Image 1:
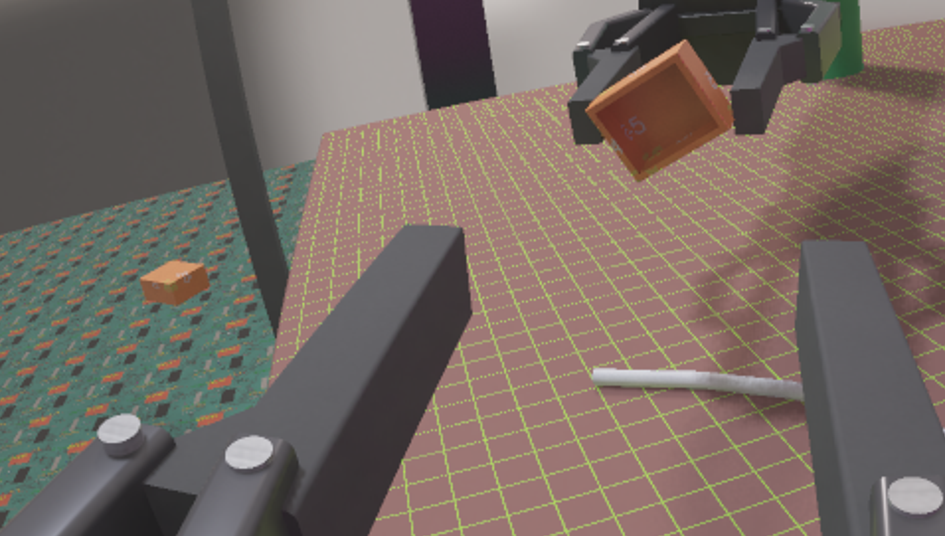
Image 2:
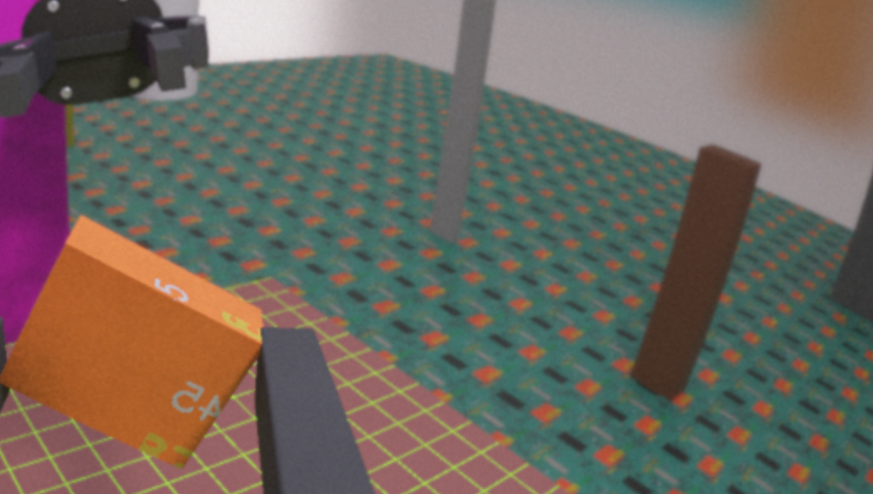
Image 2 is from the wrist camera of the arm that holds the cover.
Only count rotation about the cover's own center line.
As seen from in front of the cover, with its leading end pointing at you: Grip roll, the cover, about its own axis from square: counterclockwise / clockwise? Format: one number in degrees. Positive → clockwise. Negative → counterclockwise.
-27.4
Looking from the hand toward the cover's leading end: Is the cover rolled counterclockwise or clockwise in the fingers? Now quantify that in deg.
27.4 degrees clockwise
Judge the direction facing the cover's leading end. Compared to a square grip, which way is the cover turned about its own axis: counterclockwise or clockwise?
Counterclockwise
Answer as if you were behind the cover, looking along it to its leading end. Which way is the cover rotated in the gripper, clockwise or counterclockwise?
Clockwise
